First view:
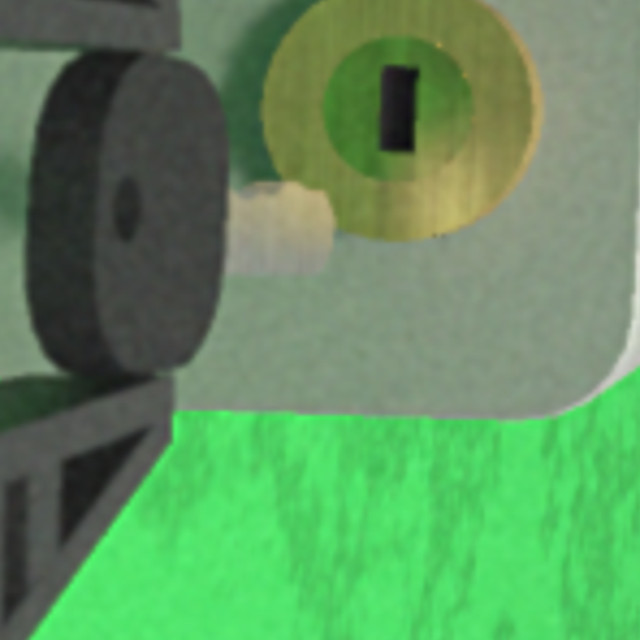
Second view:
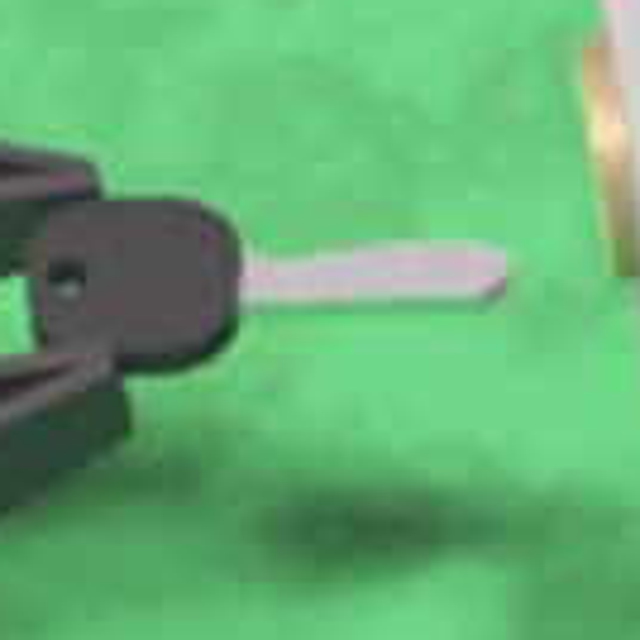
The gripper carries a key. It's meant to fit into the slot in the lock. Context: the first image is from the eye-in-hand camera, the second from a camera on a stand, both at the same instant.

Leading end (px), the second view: [509, 275]
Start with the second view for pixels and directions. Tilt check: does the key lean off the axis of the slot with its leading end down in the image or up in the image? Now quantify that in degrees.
Down, 7.4 degrees
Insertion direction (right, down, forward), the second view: [0.97, -0.16, 0.16]
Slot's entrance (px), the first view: [398, 109]
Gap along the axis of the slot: 9.9 mm
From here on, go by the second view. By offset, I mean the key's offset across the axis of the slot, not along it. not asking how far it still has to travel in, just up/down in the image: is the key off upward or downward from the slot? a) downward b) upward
a
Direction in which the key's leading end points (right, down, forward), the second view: [0.99, -0.03, 0.16]
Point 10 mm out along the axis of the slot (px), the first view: [355, 109]
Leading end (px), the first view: [316, 230]
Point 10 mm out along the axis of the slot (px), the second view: [492, 177]
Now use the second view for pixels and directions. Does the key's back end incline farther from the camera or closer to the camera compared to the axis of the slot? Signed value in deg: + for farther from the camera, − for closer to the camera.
0.7
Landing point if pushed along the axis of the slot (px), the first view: [361, 222]
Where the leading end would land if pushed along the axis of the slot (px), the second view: [611, 259]
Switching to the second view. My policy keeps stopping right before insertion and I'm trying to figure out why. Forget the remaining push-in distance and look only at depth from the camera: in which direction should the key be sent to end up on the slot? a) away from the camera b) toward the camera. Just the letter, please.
a
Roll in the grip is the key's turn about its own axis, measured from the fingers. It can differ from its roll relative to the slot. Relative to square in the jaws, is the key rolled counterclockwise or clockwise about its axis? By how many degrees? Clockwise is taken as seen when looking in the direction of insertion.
Clockwise, 0.2 degrees
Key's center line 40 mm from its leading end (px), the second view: [85, 287]
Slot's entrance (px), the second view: [594, 161]
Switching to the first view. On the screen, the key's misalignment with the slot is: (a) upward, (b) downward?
(b) downward
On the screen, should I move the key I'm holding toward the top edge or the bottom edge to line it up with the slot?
top
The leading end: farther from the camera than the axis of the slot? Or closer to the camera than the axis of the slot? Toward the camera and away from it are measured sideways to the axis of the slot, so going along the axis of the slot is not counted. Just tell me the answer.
Farther
